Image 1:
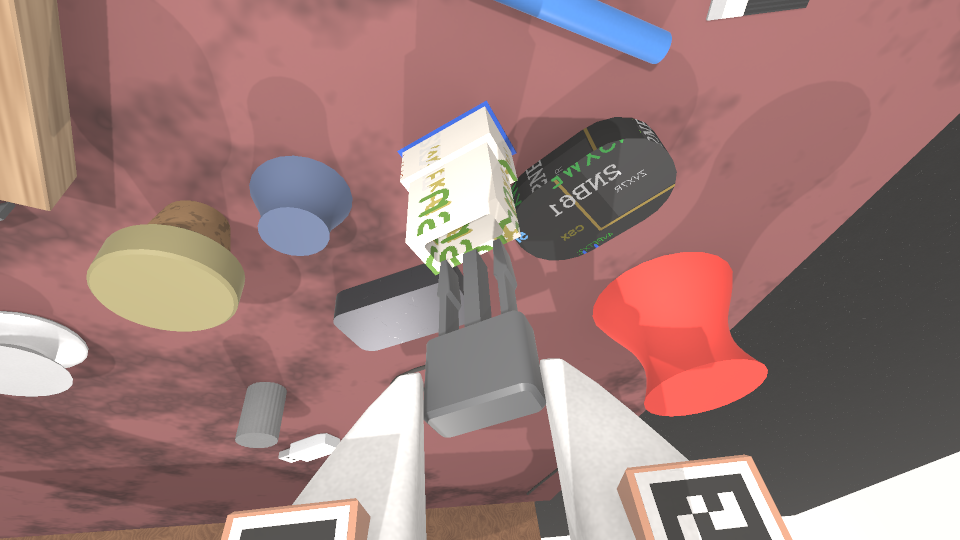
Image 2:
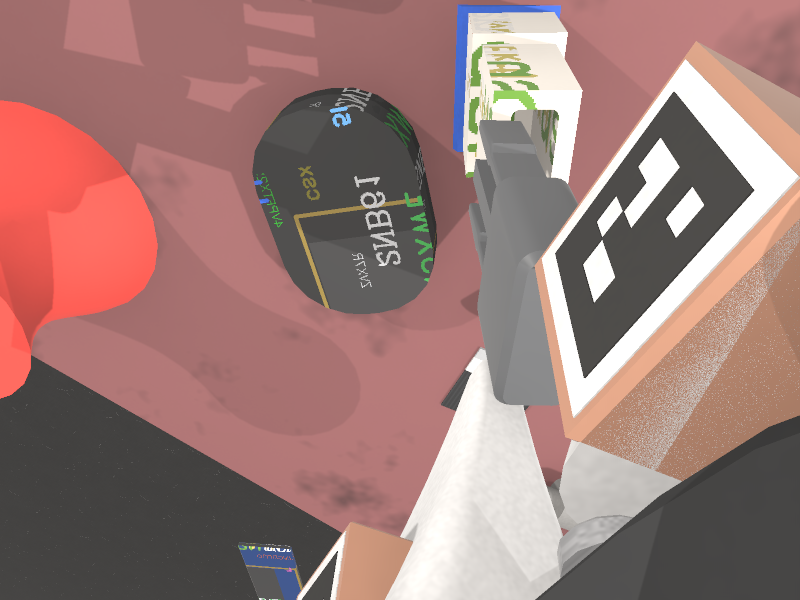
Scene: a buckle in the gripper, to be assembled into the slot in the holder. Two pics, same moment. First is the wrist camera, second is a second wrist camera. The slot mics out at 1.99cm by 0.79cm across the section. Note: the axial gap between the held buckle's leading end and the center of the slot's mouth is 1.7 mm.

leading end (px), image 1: (475, 259)
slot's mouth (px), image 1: (463, 239)
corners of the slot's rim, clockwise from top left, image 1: (422, 245), (490, 212), (505, 233), (439, 264)
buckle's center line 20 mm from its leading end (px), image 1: (478, 315)
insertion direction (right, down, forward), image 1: [-0.07, -0.70, 0.71]
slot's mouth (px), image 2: (529, 165)
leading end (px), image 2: (494, 168)
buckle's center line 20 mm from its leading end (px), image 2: (512, 228)
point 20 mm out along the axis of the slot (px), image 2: (546, 224)
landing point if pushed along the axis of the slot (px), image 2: (493, 164)
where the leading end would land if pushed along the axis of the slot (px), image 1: (474, 255)

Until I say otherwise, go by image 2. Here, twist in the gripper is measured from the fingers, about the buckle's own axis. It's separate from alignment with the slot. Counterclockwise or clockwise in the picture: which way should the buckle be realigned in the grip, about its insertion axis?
clockwise

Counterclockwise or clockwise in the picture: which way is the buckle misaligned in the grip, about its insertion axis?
counterclockwise

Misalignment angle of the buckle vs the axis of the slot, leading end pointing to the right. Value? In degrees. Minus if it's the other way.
-3

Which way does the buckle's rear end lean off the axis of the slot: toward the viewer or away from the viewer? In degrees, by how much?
1° away

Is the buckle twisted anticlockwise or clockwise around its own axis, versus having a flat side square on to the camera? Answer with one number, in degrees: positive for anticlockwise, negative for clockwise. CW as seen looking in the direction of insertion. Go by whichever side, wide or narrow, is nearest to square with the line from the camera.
-24

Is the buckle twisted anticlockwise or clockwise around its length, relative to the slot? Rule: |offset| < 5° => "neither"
neither

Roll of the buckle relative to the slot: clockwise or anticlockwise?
clockwise

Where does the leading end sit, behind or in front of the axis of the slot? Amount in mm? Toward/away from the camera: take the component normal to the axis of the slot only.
2.1 mm in front

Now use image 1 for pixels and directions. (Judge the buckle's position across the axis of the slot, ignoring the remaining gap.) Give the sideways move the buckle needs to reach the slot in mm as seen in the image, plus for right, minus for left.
-2.5 mm

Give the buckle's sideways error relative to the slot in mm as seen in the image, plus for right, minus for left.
+2.5 mm

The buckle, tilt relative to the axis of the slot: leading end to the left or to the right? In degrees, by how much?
1° right

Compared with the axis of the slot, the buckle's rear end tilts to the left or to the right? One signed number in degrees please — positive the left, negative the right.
1
